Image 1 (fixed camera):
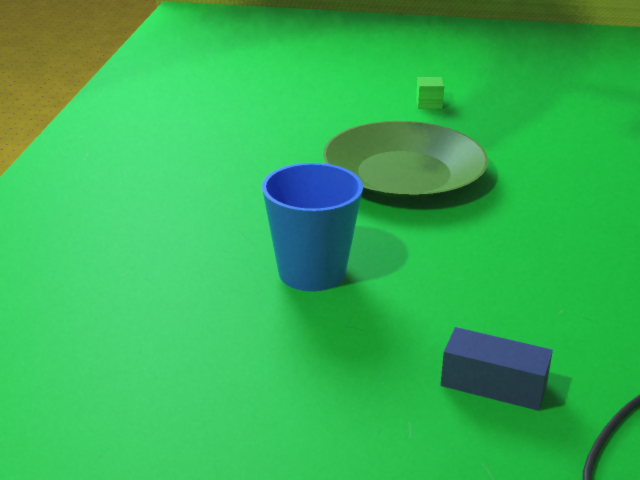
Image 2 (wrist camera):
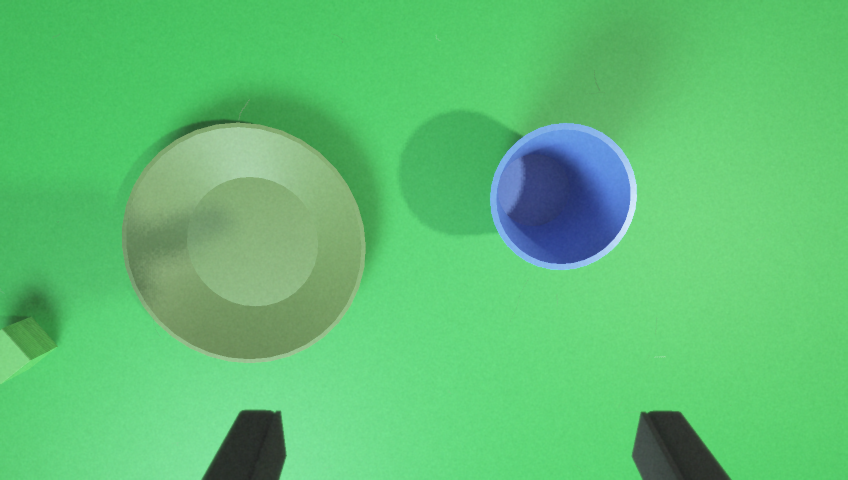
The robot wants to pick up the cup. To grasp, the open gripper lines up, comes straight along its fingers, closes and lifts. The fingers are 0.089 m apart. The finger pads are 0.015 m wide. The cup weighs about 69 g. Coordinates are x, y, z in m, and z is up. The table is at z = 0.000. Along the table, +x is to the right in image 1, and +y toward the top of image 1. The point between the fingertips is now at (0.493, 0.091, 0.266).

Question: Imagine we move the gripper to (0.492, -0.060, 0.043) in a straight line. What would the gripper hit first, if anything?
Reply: The cup
